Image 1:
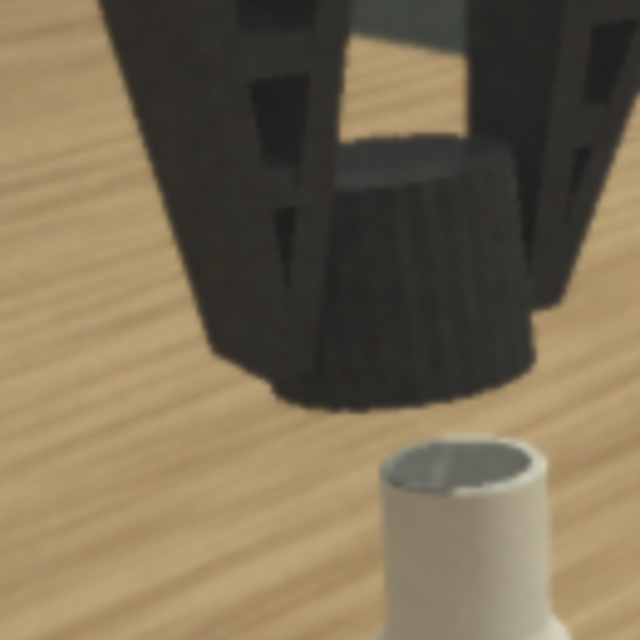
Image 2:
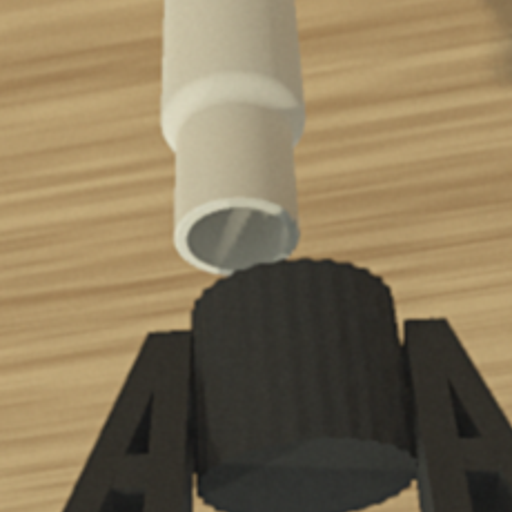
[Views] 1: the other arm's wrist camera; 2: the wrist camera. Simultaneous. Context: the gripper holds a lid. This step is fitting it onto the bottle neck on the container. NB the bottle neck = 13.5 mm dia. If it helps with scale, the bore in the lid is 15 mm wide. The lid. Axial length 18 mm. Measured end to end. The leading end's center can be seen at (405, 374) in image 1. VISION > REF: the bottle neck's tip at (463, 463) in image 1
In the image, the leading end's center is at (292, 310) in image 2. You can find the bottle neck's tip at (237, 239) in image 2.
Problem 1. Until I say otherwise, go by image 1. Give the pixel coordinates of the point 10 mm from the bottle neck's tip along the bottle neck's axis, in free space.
(459, 349)
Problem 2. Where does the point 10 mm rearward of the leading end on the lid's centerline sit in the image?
(389, 254)
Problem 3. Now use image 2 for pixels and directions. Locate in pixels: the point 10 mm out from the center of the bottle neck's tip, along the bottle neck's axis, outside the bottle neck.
(240, 319)
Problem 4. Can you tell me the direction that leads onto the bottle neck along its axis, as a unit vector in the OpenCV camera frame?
[-0.07, -0.69, 0.72]
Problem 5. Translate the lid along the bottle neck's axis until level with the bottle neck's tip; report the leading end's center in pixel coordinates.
(287, 237)
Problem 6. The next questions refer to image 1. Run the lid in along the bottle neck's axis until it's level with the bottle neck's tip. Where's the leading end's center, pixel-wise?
(410, 479)
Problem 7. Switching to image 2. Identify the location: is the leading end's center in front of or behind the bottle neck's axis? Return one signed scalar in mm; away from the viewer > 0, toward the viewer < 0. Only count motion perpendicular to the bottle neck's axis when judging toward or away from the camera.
0
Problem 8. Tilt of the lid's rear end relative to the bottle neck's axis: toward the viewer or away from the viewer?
away
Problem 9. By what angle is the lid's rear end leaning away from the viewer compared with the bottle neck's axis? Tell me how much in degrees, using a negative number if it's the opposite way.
6
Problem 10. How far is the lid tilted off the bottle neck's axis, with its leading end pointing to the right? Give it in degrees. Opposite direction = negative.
-1
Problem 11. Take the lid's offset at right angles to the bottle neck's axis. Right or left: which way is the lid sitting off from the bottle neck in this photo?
right
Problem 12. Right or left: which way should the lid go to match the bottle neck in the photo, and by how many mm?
Left, 5 mm
